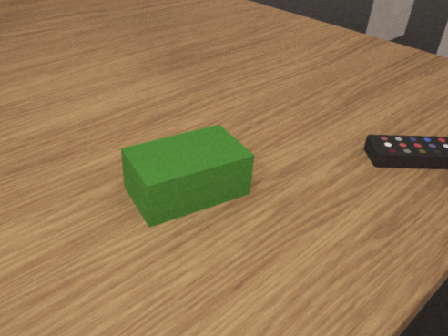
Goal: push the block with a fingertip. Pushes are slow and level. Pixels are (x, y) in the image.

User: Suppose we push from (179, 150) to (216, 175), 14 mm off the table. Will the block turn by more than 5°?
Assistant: Yes
